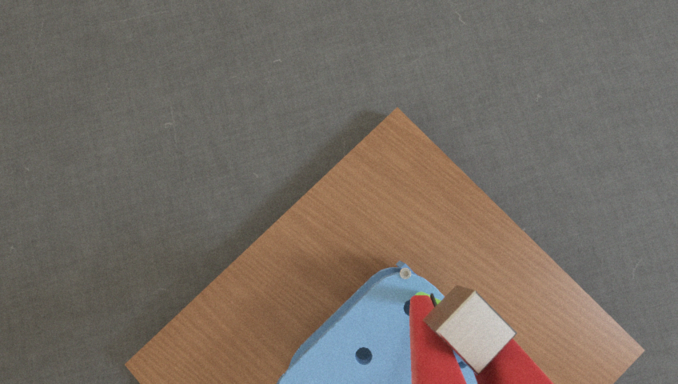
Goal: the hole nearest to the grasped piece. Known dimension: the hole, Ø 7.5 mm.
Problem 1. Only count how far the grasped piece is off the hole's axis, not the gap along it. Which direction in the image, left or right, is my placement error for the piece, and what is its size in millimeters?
Right, 3.9 mm

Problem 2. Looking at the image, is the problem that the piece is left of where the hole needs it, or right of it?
It's right of it.

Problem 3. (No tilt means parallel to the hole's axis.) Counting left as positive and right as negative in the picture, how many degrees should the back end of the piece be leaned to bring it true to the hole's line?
2.0°

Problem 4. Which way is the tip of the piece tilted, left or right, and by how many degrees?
Left, 2.0 degrees

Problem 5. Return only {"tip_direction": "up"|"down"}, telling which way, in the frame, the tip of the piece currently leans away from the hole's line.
{"tip_direction": "down"}

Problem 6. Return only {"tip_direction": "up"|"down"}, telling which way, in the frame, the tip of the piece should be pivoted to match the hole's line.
{"tip_direction": "up"}

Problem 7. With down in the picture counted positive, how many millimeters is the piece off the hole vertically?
-4.2 mm

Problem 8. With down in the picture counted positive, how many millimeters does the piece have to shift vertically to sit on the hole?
4.2 mm

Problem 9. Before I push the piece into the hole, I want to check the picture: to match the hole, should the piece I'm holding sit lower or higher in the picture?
lower
